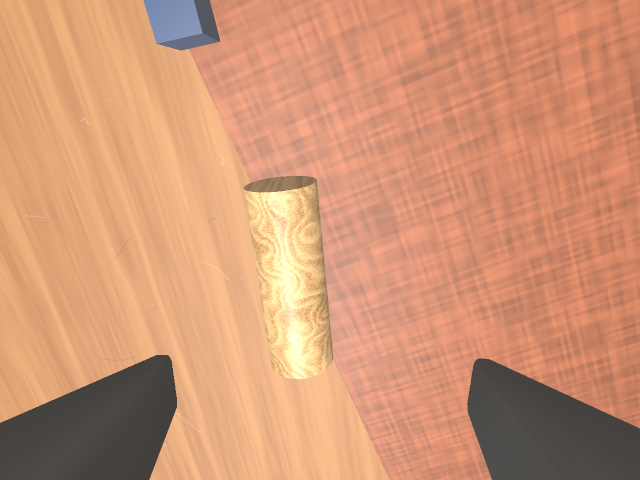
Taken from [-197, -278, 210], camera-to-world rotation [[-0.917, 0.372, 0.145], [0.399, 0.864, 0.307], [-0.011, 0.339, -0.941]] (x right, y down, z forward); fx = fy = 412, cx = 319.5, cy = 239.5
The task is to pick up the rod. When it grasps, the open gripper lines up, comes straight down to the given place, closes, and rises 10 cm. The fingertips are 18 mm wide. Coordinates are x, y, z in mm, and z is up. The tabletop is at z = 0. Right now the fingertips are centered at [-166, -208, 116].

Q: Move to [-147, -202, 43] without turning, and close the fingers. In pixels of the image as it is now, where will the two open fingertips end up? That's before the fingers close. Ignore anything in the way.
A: [201, 298] and [381, 300]

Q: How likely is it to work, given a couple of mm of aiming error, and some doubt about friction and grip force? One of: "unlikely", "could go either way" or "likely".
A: unlikely

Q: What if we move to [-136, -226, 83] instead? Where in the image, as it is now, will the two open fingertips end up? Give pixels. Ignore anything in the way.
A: [107, 307] and [340, 309]
